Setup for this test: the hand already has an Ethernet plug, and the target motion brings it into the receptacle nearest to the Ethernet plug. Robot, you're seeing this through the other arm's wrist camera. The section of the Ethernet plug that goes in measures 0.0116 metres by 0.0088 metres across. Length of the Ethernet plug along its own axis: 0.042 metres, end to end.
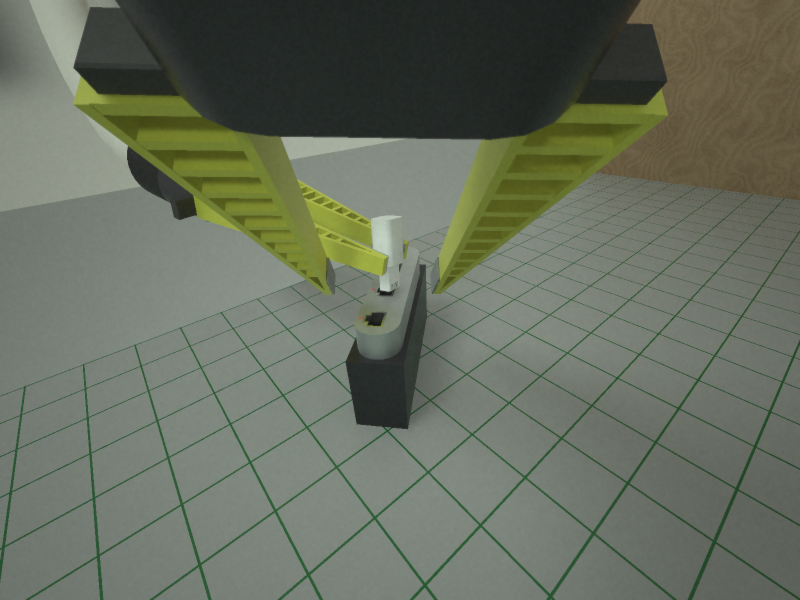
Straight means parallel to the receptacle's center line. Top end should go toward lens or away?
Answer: toward

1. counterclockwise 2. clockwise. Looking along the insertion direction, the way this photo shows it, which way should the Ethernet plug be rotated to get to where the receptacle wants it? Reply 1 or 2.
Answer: 1

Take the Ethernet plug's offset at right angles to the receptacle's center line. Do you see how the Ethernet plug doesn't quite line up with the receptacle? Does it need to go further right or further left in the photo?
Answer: It needs to go further left.

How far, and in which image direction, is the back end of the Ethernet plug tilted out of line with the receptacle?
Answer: 2° to the right

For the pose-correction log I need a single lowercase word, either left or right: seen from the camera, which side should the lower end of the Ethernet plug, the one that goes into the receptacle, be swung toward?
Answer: right
